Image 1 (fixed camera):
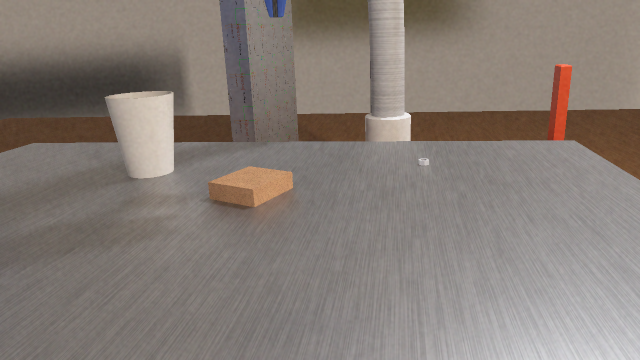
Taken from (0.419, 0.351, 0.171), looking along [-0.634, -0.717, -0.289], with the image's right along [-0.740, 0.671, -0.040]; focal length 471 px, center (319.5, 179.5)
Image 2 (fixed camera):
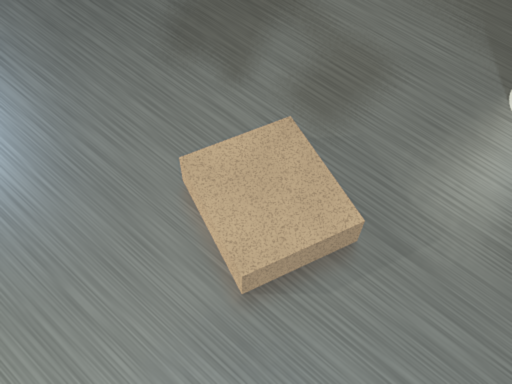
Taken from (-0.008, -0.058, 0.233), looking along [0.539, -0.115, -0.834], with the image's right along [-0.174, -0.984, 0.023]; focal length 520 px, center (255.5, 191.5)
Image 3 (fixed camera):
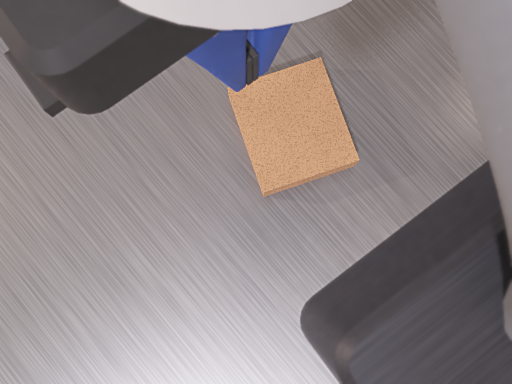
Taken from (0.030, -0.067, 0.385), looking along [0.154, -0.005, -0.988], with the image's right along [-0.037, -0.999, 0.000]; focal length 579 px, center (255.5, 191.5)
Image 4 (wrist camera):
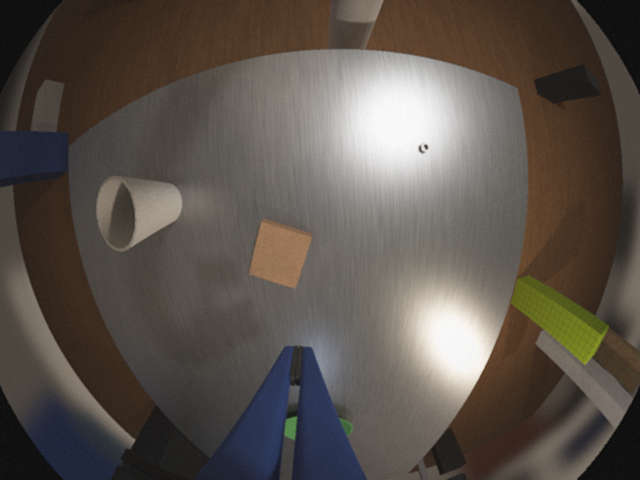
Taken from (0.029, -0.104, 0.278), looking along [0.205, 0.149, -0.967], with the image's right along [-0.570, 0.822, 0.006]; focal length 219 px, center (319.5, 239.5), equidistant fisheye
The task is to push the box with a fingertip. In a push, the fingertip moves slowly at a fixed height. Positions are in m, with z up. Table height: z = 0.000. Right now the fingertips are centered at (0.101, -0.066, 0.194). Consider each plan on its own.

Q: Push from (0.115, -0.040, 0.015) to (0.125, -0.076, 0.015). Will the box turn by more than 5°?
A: No.

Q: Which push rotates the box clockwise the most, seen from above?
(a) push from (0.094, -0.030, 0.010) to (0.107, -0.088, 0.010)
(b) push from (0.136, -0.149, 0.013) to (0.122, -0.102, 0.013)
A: (b)

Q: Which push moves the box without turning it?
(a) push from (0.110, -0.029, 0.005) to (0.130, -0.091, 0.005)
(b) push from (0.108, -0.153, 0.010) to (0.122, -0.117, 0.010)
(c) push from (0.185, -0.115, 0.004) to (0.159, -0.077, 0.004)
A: (a)
